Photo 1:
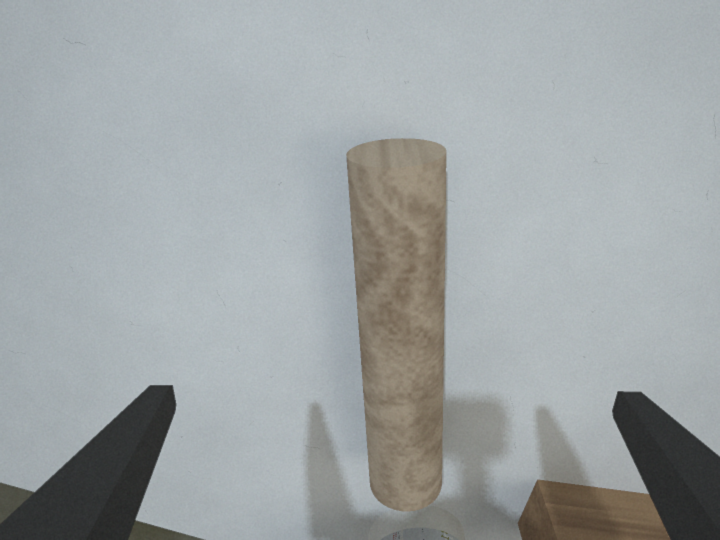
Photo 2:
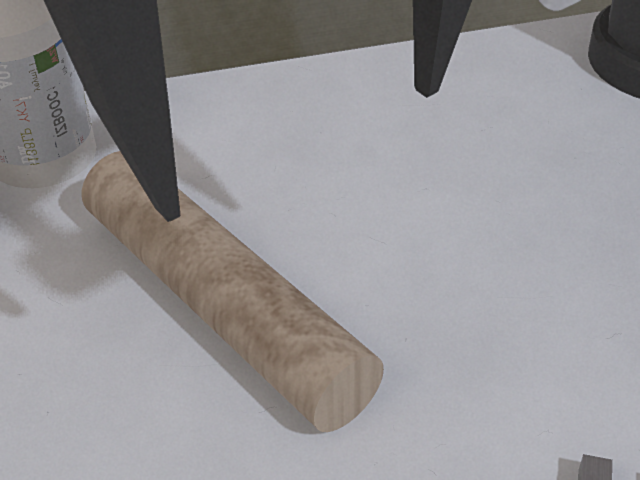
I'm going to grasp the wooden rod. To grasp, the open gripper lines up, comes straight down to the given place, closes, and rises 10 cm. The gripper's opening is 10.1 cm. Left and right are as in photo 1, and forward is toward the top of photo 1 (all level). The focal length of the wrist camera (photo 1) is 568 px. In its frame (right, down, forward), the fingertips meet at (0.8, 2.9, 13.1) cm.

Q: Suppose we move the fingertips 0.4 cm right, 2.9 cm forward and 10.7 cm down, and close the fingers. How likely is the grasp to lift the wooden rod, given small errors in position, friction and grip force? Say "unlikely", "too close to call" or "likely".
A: likely

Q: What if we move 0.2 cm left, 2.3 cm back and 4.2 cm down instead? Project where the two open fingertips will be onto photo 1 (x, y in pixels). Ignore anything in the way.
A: (220, 363) and (541, 367)

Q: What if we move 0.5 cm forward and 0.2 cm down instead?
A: (173, 370) and (616, 376)

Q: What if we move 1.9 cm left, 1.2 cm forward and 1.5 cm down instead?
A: (108, 314) and (524, 319)

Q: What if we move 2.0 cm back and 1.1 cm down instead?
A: (198, 426) and (582, 432)

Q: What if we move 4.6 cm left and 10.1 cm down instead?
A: (134, 220) and (395, 223)

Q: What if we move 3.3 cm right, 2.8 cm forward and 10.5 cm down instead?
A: (335, 146) and (610, 150)

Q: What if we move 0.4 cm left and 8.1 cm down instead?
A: (232, 243) and (516, 247)
